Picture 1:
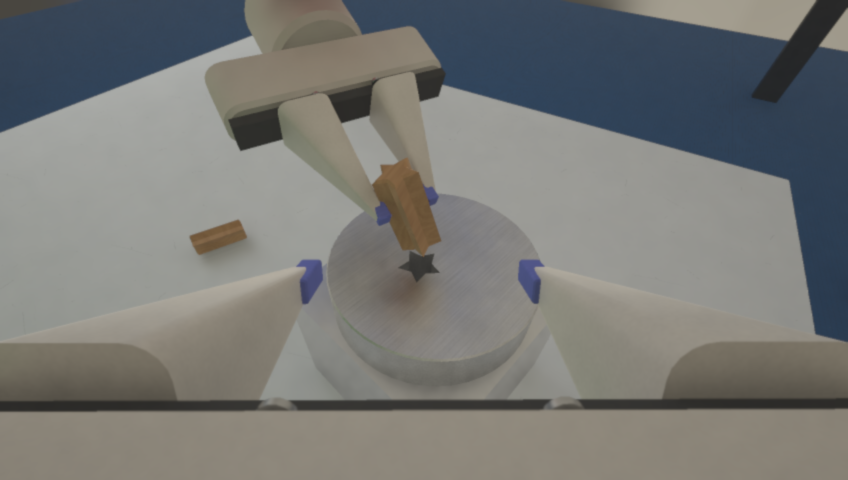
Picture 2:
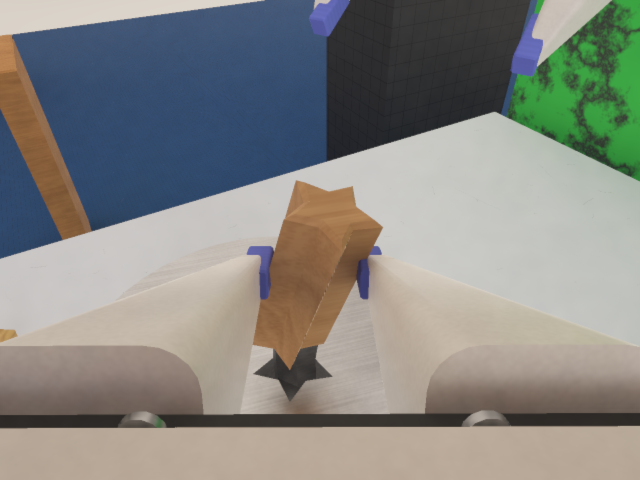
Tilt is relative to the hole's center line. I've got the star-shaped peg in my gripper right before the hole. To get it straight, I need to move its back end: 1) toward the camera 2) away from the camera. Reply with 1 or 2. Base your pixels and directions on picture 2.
2

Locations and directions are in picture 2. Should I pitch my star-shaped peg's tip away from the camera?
No.

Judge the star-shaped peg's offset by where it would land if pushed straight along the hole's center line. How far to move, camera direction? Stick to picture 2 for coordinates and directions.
1 mm away from the camera.

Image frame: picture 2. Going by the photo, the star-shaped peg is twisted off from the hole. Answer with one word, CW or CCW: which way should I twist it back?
CW

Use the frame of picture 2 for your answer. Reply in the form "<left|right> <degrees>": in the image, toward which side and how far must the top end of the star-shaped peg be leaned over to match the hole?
left 14.6

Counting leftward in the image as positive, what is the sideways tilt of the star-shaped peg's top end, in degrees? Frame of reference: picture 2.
-14.6°

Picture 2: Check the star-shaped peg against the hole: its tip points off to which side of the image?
Left

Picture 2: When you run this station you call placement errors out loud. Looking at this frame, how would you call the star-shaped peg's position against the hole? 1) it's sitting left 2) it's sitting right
1

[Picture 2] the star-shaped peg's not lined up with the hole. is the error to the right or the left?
to the left
